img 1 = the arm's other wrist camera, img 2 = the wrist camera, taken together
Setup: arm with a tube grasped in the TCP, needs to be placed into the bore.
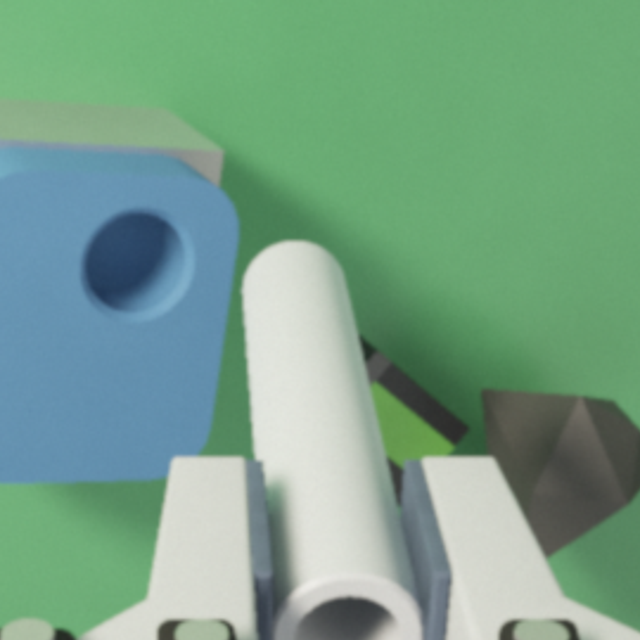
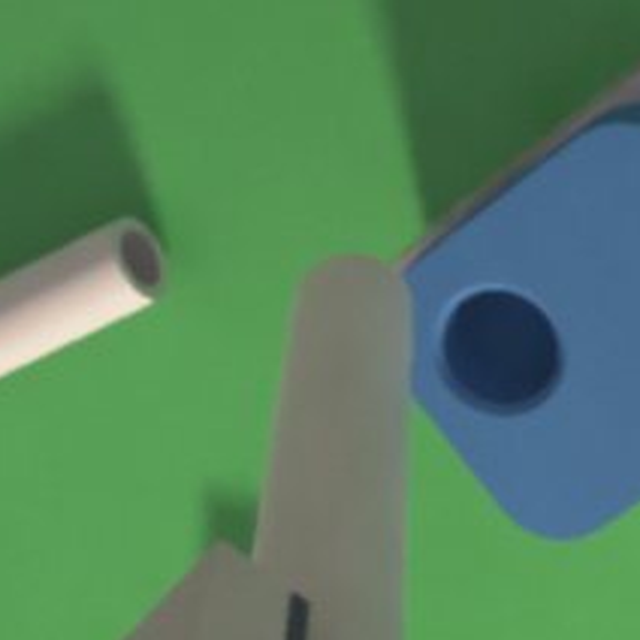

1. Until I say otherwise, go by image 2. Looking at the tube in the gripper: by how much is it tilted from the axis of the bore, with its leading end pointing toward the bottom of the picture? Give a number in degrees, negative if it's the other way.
-11

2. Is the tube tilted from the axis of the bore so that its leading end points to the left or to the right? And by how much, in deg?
Left, 15°

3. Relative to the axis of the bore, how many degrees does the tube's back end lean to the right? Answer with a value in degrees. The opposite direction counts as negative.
15

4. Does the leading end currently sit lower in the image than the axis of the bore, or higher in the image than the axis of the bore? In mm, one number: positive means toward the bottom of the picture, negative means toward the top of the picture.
-11.6

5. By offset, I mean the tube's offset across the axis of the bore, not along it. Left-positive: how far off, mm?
14.4 mm

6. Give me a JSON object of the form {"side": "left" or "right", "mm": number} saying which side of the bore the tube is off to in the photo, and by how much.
{"side": "left", "mm": 14.4}
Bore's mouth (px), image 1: (138, 265)
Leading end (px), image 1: (294, 289)
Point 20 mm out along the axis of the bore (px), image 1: (177, 308)
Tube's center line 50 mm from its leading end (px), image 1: (317, 442)
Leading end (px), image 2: (352, 307)
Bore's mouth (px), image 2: (498, 349)
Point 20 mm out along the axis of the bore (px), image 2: (461, 402)
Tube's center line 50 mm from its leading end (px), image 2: (329, 557)
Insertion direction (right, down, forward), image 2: [0.27, -0.14, 0.95]
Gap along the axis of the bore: 20.7 mm
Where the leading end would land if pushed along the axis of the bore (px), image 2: (399, 261)
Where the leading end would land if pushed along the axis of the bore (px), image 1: (245, 248)
